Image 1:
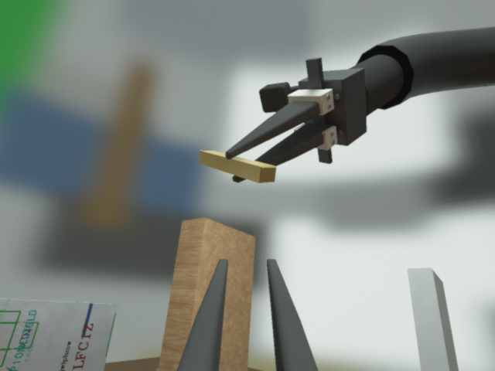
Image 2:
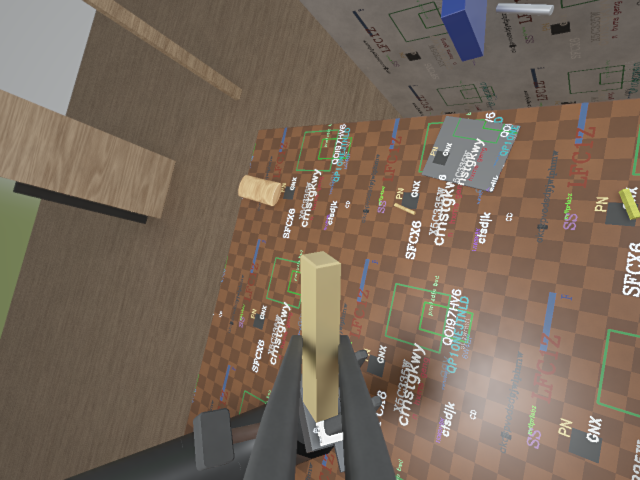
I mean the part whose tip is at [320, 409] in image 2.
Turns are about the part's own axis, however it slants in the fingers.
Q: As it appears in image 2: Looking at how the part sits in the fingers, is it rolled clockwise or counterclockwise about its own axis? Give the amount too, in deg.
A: 26° counterclockwise

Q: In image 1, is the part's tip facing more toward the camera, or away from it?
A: toward

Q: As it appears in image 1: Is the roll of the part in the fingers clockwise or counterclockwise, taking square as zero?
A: clockwise

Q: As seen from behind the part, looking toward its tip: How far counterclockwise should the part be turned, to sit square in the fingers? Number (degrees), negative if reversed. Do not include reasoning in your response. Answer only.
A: -26

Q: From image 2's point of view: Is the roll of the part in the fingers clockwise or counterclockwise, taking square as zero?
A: counterclockwise
